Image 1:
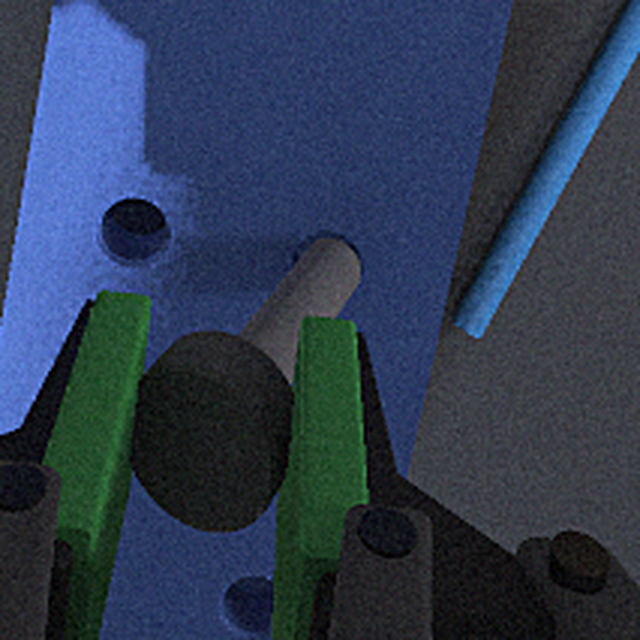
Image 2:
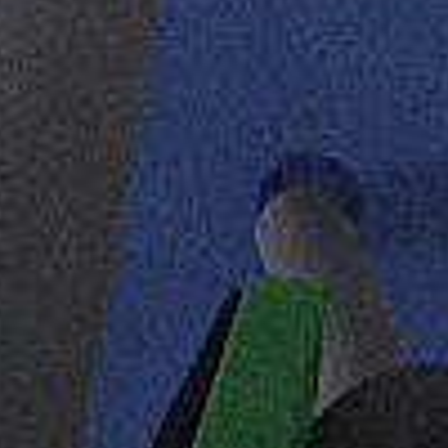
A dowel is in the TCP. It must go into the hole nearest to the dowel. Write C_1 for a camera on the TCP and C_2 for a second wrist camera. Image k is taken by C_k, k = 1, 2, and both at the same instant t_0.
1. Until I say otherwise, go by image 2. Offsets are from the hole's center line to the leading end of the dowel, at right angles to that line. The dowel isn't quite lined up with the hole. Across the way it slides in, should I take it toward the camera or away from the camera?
toward
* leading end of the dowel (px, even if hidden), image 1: (333, 265)
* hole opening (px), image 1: (324, 267)
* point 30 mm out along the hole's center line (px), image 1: (328, 421)
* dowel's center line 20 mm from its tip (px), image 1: (273, 346)
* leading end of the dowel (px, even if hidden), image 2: (298, 223)
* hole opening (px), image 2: (314, 203)
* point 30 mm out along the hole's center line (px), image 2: (253, 425)
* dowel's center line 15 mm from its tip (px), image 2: (340, 325)
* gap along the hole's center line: 1.4 mm
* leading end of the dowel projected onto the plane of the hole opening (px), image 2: (301, 215)
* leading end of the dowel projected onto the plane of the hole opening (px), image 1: (333, 259)

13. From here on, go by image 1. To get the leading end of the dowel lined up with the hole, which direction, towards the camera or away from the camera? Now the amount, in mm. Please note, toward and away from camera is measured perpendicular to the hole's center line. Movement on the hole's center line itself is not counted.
1.0 mm away

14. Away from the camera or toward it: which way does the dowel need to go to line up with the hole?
away
